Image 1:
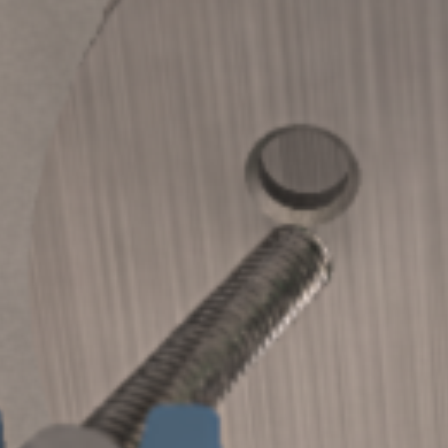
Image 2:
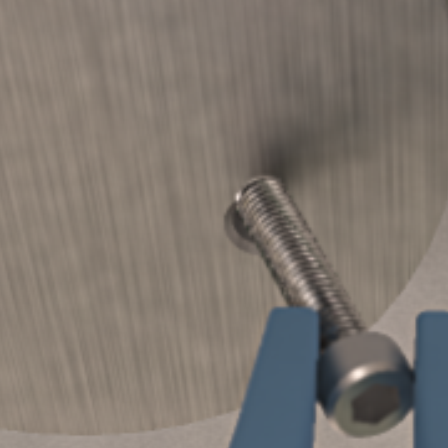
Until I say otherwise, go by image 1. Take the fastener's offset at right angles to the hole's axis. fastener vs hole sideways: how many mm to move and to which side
0.9 mm, left
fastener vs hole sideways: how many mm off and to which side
0.9 mm, right
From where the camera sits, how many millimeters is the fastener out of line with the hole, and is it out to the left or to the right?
0.9 mm, to the right
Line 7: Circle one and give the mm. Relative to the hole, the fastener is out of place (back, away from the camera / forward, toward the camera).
Back, away from the camera, 5.6 mm
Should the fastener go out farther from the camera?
No
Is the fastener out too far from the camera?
Yes
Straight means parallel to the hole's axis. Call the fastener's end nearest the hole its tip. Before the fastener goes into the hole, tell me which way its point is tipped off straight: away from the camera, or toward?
Toward
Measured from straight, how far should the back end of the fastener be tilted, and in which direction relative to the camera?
5°, toward the camera
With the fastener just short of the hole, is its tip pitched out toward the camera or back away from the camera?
Out toward the camera
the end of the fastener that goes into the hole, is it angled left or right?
right
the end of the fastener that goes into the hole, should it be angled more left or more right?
left
